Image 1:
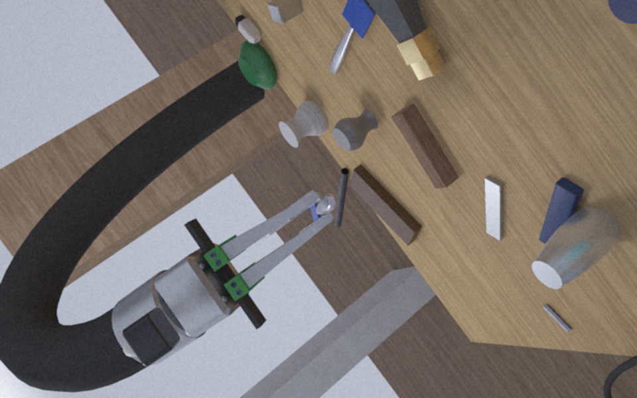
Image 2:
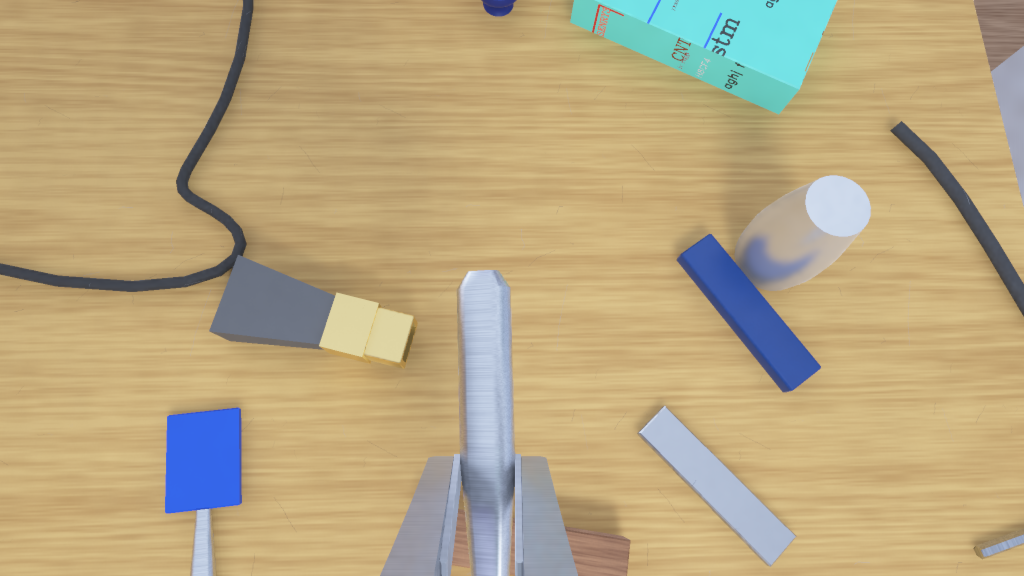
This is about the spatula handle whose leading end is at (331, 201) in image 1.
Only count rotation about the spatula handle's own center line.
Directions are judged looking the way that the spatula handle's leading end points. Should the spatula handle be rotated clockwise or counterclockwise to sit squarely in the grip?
clockwise
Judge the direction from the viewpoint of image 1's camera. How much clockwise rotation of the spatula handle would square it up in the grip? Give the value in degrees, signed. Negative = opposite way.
-20
